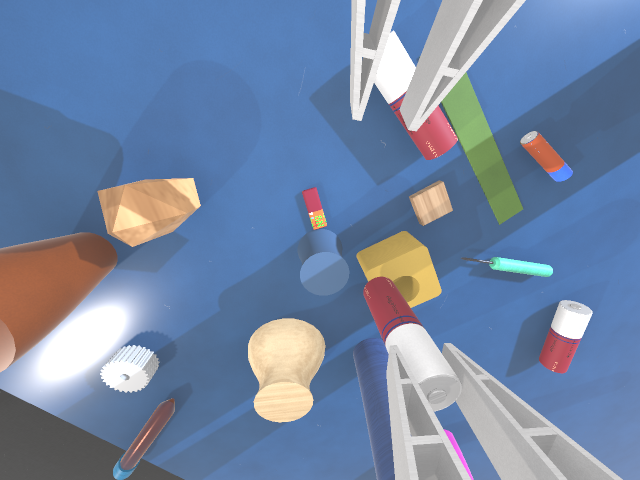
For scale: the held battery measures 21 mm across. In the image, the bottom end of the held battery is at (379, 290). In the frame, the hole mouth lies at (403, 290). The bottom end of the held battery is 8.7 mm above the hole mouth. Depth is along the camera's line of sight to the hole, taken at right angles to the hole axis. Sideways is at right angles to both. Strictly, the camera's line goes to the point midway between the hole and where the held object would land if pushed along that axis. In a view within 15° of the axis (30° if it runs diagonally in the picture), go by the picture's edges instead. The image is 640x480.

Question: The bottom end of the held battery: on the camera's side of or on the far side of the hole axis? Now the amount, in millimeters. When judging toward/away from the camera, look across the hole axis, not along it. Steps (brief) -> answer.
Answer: Tip at (379, 290), hole at (403, 290)
Gap along the axis ≈ 8.7 mm
Pushed straight in, it lands at (375, 283)
Its miss has a component of 20.2 px towards the camera
Scale that way ≈ 1.18 px/mm
Offset = 20.2 / 1.18 = 17.1 mm
=> 17.1 mm to the camera's side
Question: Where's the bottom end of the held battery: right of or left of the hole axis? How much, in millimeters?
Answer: 14.1 mm left
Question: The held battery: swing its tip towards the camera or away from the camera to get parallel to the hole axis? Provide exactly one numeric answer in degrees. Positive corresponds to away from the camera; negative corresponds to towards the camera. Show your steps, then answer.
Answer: If it were straight, the held battery would be seen about 38° from end-on
It's seen about 38° from end-on
Its rear end leans 38 - 38 = 0°
=> 0
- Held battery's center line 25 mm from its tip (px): (392, 315)
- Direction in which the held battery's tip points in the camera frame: [-0.09, -0.37, 0.93]
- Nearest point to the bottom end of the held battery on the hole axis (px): (408, 297)
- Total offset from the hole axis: 22.1 mm
